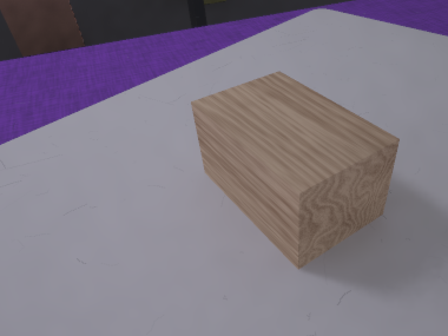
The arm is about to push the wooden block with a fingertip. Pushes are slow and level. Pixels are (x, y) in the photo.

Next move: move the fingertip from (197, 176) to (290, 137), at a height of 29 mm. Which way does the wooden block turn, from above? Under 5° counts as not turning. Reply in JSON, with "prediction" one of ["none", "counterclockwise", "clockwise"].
{"prediction": "clockwise"}
